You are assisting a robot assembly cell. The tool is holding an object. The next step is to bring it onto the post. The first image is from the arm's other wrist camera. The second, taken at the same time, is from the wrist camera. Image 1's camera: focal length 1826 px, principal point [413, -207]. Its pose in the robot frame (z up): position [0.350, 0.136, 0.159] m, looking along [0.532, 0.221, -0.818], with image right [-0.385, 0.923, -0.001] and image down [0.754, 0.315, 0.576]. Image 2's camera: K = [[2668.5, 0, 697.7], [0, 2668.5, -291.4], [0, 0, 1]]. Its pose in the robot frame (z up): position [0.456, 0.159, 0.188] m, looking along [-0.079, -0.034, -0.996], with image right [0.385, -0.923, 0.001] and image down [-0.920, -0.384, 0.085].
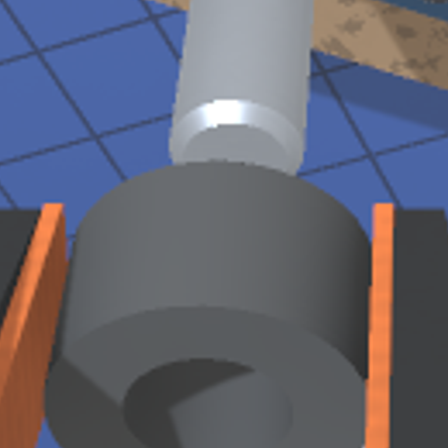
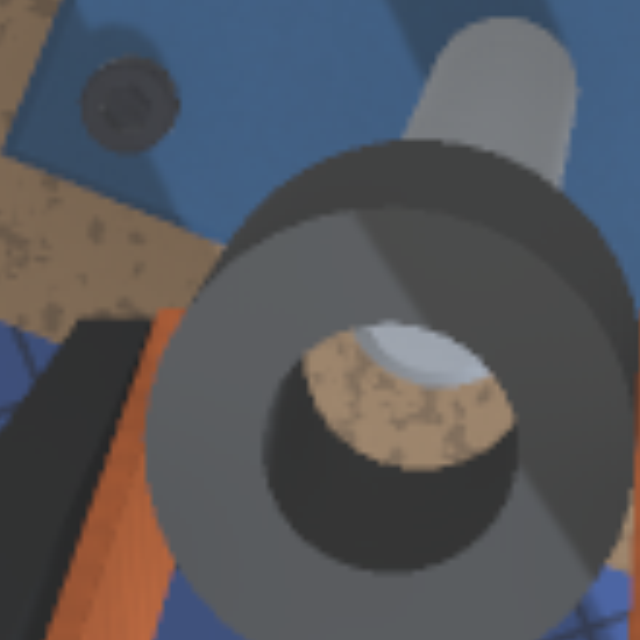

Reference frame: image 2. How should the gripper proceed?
It's lined up and straight, so slide it straight on.
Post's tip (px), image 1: [235, 160]
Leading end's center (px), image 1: [224, 262]
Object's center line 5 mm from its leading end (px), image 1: [215, 340]
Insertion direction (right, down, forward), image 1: [0.00, -0.58, 0.82]
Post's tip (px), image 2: [438, 298]
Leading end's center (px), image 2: [419, 356]
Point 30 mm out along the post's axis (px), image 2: [332, 636]
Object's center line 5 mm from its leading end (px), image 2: [404, 403]
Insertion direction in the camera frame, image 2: [0.00, -0.09, 1.00]
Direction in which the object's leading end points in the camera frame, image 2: [0.00, -0.08, 1.00]
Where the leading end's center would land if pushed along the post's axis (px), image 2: [439, 295]
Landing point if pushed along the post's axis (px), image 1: [235, 162]
